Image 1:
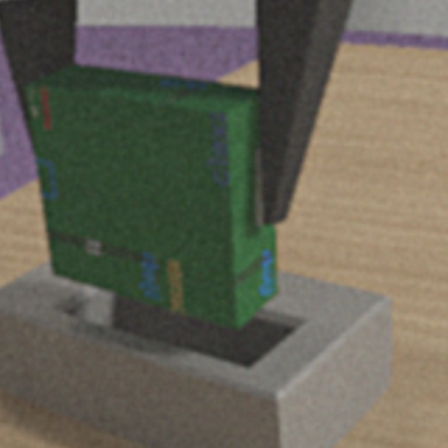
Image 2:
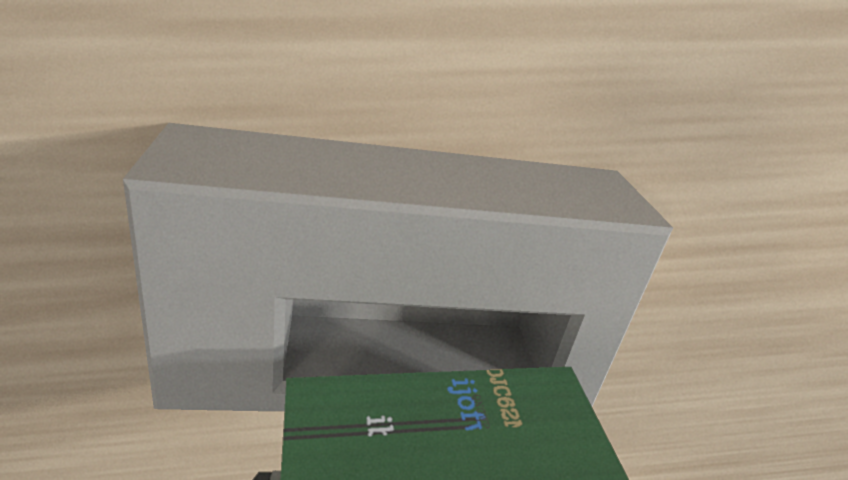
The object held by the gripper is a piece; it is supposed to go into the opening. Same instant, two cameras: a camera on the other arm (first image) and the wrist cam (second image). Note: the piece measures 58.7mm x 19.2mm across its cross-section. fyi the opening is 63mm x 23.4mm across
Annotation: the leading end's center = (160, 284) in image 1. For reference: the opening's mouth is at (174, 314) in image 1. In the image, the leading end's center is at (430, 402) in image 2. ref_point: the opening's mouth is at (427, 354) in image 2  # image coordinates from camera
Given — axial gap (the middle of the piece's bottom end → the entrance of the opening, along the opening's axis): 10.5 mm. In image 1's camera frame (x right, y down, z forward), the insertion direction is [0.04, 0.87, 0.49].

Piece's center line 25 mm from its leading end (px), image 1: (152, 195)
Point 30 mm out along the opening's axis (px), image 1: (162, 209)
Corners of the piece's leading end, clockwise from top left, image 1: (52, 275), (97, 246), (278, 294), (237, 330)
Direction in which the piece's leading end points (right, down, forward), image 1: [0.01, 0.84, 0.54]
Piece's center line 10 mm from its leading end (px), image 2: (439, 443)
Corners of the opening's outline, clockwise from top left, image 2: (284, 305), (574, 320), (545, 394), (281, 387)
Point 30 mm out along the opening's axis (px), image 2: (447, 472)
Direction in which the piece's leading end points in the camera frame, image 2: [-0.16, -0.55, 0.82]
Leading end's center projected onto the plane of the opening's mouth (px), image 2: (424, 367)
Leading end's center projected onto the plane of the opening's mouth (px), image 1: (165, 320)
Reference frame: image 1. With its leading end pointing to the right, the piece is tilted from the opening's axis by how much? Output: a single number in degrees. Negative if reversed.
-1
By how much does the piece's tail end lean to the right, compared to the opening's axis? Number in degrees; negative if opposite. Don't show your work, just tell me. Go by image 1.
+1
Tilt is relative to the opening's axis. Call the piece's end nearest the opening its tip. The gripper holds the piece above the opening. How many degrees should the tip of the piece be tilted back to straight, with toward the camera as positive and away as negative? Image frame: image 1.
+3°
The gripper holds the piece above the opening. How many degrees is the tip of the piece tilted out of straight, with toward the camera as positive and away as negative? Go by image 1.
-3°
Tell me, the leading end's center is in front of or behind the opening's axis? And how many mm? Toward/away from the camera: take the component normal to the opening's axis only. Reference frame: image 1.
In front, 2.9 mm
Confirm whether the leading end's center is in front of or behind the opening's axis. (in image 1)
In front
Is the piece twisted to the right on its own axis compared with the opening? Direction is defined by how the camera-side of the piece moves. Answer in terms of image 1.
Yes
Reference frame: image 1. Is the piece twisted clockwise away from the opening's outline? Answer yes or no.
No
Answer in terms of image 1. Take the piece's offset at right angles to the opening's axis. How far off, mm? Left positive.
2.6 mm
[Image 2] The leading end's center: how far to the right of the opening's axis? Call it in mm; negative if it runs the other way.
-1.1
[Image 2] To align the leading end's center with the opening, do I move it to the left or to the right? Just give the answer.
Right
